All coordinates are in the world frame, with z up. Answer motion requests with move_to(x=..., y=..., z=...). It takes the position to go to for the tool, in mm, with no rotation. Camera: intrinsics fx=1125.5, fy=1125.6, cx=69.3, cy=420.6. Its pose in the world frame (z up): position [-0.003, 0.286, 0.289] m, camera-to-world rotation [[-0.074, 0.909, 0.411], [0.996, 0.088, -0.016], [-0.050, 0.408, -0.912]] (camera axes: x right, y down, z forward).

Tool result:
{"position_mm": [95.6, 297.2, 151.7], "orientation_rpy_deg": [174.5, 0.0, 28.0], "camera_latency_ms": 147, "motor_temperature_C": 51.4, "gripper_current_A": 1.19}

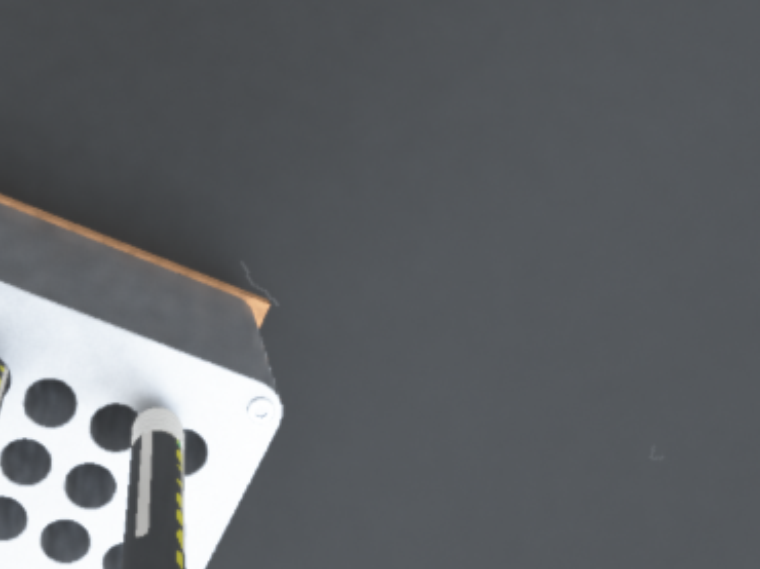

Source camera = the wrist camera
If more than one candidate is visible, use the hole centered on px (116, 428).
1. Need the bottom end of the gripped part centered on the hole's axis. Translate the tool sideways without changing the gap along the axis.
move_to(x=97.2, y=288.2, z=151.7)
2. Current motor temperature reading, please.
51.4 C
